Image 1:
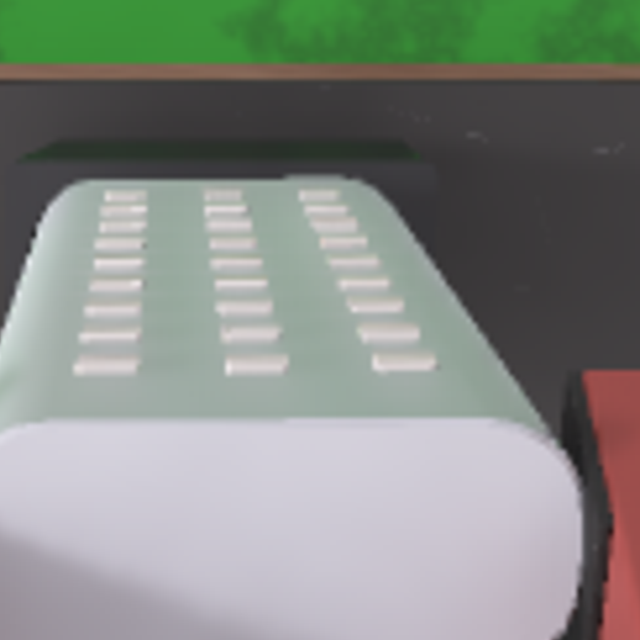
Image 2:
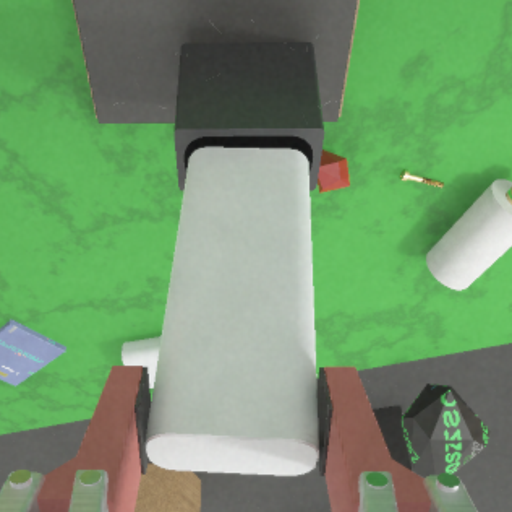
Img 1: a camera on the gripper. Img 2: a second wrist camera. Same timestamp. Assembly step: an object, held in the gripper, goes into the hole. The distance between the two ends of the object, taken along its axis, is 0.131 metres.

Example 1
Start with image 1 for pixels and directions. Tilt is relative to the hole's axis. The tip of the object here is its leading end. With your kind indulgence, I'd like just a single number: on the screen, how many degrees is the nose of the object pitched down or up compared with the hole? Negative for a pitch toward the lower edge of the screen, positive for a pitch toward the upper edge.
+4°

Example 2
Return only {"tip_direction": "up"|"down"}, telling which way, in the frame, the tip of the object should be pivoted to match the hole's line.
{"tip_direction": "down"}

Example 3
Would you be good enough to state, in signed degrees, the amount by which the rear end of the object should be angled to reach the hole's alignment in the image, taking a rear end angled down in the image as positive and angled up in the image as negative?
-4°

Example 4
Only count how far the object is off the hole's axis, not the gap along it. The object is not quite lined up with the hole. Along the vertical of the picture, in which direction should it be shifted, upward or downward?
Downward

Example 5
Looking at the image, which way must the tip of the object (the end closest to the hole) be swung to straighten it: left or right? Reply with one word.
right
